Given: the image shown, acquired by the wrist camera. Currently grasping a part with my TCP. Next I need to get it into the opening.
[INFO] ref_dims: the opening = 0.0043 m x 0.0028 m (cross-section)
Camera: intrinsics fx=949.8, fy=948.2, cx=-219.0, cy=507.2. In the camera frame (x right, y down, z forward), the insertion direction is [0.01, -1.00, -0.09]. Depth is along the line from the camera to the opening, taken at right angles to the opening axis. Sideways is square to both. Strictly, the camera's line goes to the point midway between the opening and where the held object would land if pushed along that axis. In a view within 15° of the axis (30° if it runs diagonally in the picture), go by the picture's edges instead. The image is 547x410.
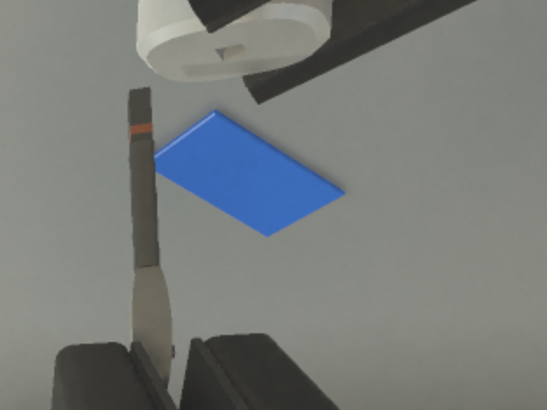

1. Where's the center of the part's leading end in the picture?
[138, 95]

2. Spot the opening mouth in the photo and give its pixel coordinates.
[232, 52]

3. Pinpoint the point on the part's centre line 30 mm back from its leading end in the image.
[150, 349]

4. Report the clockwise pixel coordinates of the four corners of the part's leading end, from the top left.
[128, 89], [150, 86], [148, 101], [127, 104]

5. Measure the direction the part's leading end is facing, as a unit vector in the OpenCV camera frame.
[-0.03, -1.00, 0.05]

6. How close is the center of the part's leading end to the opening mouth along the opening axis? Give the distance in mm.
2.3 mm

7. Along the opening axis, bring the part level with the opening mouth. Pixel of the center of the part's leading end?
[139, 74]

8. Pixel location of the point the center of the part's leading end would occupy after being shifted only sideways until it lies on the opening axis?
[231, 75]

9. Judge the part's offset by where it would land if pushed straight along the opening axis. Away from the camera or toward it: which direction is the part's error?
Away from the camera.

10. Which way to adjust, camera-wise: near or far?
Near.

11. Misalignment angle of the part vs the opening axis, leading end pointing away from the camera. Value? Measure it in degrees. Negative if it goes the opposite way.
6

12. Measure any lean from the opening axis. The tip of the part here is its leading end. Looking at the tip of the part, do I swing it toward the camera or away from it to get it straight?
Toward

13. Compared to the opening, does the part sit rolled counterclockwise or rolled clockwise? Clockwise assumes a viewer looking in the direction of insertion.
clockwise

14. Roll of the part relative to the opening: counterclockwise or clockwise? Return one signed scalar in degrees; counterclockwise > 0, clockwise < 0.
-20

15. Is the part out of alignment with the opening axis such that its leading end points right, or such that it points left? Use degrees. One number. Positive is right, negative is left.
-5

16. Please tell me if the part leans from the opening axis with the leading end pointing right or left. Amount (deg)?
left, 5 degrees
